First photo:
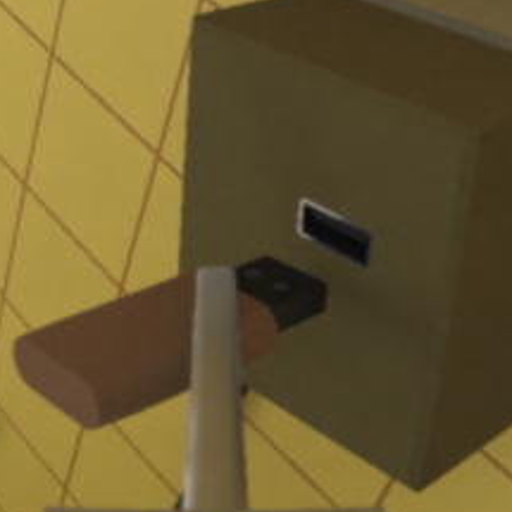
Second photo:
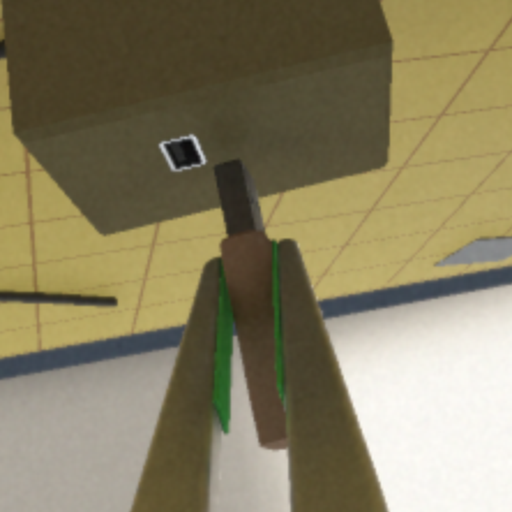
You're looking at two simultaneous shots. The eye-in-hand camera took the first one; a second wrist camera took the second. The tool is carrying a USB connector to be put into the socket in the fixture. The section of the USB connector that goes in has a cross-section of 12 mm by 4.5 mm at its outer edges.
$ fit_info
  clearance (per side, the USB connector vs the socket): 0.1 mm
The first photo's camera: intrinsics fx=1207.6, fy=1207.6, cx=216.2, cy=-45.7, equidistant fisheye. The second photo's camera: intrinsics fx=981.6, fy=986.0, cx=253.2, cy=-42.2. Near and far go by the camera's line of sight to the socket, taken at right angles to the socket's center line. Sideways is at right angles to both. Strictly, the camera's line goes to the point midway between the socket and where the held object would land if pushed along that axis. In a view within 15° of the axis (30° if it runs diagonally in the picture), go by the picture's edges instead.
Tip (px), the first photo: (296, 282)
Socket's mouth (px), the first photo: (334, 233)
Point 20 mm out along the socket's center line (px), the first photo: (228, 280)
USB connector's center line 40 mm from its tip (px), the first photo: (55, 382)
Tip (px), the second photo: (234, 172)
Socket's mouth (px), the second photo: (183, 153)
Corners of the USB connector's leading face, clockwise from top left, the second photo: (212, 165), (240, 157), (254, 178), (228, 185)
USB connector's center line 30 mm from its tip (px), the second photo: (275, 366)
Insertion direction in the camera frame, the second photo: [-0.21, -0.83, 0.52]
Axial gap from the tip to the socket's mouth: 4 mm
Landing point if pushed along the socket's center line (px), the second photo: (228, 147)
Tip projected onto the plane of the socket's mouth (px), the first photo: (317, 272)
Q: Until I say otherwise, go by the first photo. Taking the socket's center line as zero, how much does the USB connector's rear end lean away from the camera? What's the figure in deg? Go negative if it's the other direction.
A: 1
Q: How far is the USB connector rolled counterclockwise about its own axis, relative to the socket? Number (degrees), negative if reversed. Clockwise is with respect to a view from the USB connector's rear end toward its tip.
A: 5
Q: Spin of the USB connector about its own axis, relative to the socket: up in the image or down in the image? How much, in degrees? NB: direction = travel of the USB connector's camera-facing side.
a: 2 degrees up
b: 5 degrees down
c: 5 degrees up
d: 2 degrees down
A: c
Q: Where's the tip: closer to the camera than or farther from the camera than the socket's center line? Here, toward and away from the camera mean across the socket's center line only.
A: Farther
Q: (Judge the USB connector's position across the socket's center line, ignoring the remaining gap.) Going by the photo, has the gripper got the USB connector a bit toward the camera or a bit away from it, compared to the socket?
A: A bit away from the camera, 7 mm.
